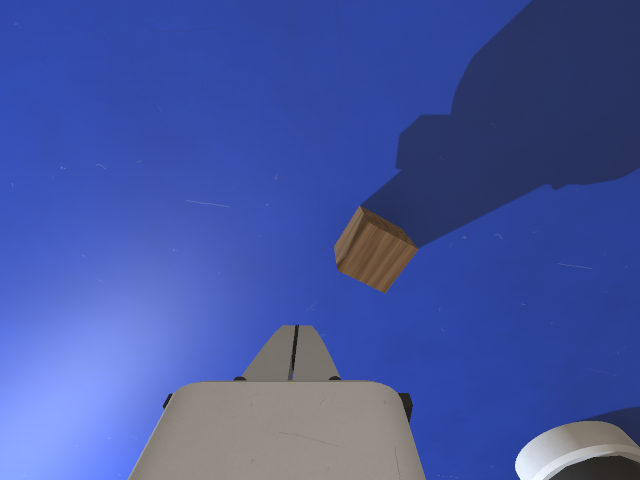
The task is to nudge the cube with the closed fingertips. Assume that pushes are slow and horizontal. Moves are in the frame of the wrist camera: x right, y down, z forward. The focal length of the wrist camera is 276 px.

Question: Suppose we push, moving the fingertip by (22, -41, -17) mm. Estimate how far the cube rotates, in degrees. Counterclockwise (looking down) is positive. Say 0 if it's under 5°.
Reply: -24

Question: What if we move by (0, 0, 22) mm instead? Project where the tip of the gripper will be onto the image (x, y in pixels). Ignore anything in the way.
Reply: (300, 319)
